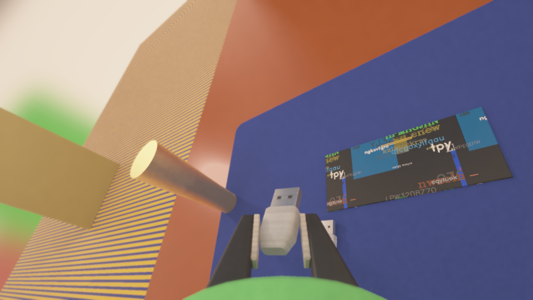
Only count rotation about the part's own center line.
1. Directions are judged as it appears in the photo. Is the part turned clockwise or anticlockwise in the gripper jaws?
Anticlockwise
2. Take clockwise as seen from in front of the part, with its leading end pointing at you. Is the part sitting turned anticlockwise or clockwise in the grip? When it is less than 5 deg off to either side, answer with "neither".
Clockwise
